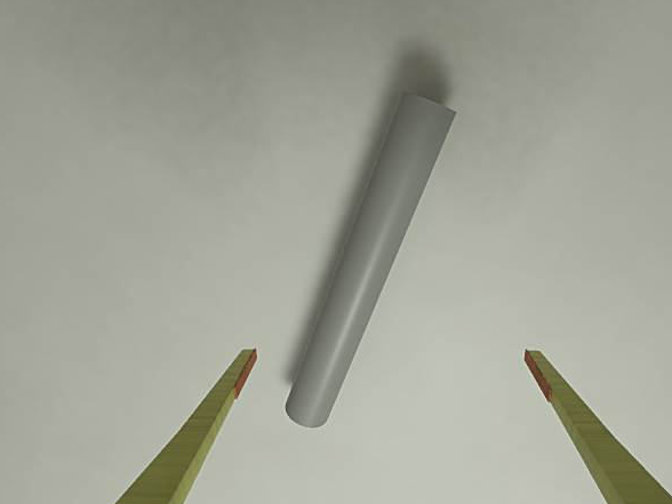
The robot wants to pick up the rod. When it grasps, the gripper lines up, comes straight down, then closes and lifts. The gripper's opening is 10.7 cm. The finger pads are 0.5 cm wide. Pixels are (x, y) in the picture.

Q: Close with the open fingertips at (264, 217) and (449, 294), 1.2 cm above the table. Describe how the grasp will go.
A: It's held firmly, and lifts cleanly.
